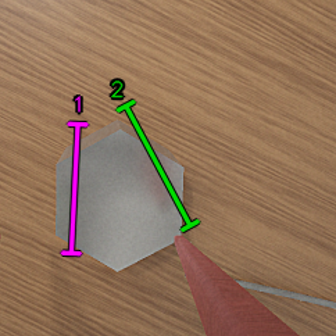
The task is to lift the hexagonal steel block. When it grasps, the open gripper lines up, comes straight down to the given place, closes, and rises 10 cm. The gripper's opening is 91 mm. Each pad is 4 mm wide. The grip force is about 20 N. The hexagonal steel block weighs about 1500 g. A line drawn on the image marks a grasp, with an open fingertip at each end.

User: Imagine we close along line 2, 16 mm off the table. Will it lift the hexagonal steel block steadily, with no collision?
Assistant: No
